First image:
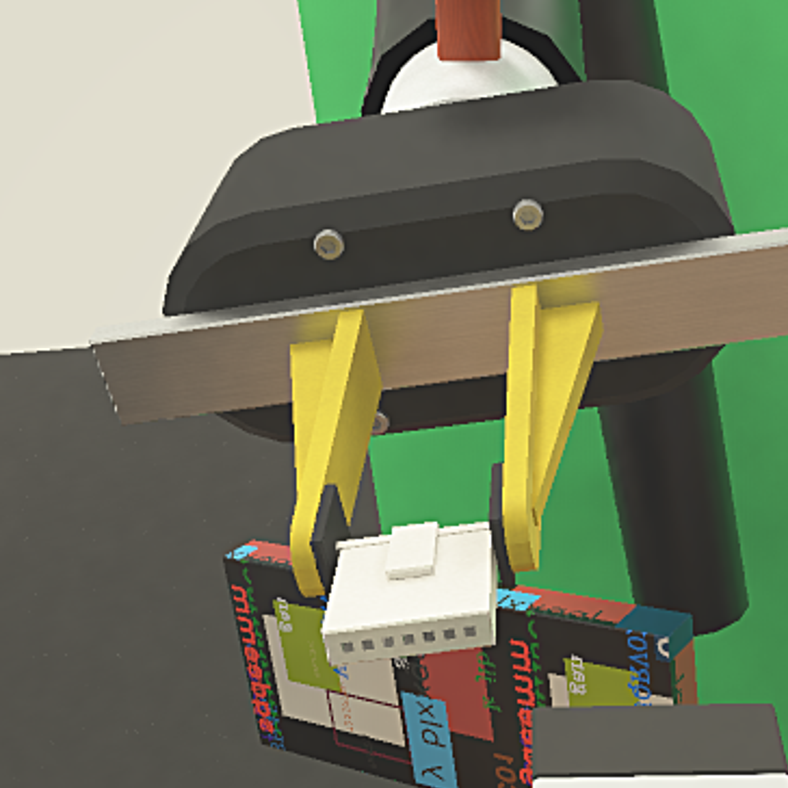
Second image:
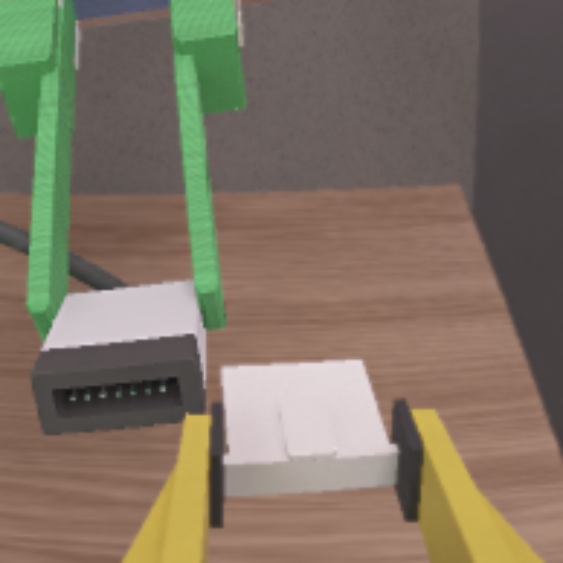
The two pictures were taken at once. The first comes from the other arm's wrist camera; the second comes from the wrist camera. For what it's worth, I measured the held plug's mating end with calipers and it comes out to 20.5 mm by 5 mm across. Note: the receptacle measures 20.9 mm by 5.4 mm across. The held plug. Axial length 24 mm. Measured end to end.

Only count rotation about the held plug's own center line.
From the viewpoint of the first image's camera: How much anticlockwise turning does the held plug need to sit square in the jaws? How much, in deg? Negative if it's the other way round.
1
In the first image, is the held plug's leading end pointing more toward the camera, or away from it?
Toward
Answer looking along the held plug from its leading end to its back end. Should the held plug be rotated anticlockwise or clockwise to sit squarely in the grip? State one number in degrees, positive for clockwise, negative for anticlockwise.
-1
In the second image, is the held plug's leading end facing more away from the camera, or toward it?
Away
